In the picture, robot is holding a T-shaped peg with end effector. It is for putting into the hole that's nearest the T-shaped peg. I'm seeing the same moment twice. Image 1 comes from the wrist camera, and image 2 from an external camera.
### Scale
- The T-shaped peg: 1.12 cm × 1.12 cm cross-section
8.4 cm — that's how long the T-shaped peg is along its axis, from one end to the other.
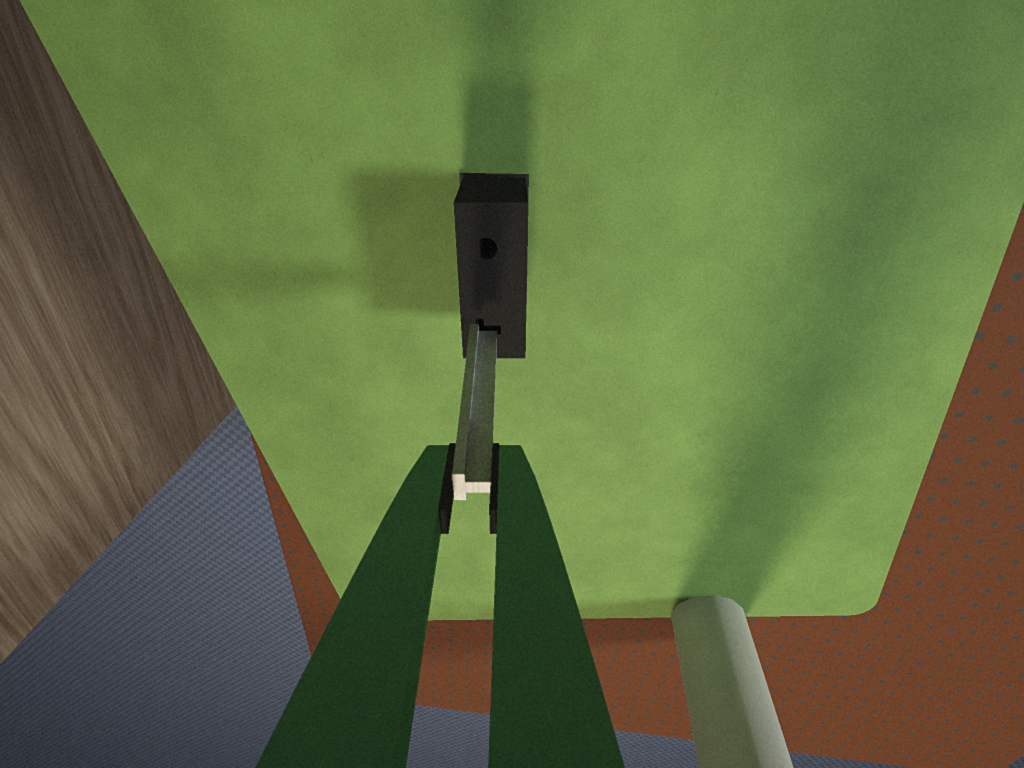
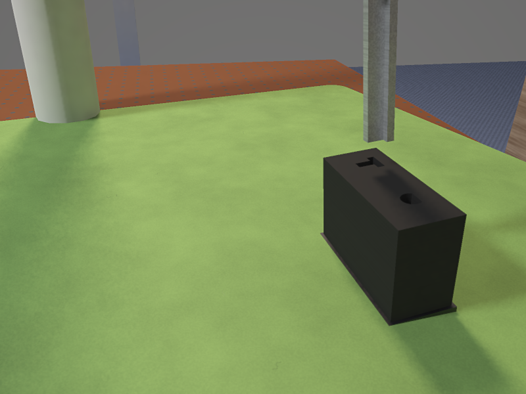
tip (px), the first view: (483, 335)
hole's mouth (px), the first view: (488, 329)
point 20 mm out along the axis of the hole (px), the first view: (486, 351)
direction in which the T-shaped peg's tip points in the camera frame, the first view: [0.00, -0.61, 0.79]
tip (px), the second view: (376, 139)
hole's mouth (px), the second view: (368, 163)
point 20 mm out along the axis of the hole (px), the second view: (370, 123)
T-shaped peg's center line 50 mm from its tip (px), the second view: (377, 24)
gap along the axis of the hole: 13.7 mm
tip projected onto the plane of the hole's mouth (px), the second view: (375, 166)
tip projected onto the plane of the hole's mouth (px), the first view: (485, 321)
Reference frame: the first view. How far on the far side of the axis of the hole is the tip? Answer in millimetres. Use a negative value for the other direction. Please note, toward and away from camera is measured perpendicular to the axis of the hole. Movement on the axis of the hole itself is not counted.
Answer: -4.2
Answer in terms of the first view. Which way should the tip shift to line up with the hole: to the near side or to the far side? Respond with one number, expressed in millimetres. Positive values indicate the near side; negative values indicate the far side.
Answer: -4.2
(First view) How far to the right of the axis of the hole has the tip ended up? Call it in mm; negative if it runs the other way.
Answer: -1.8
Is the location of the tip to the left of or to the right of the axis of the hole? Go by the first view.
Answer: left
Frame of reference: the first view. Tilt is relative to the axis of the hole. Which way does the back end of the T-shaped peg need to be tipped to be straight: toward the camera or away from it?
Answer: The back end needs to be tipped toward the camera.
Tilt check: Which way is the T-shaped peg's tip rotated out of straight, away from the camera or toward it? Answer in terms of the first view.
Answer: The tip is rotated 4° toward the camera.
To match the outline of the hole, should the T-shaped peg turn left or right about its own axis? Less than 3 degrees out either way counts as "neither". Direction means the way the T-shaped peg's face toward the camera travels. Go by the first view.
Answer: neither
